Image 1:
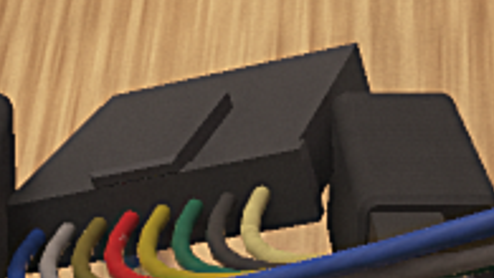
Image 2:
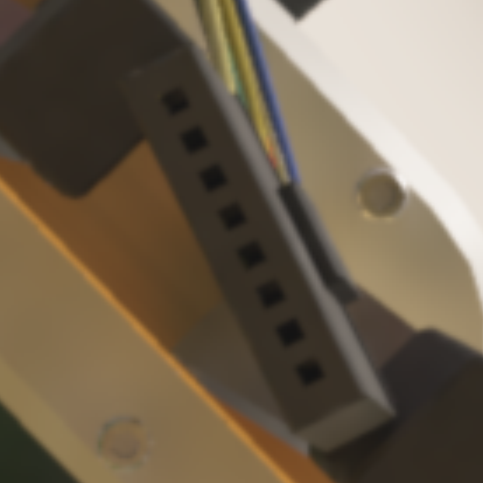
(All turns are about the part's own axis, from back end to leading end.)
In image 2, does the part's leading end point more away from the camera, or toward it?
Toward

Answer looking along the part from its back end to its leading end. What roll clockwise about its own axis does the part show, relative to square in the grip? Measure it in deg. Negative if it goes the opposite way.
-17

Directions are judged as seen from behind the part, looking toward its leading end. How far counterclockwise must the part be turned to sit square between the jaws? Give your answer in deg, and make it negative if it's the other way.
-17

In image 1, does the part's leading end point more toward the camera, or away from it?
Away
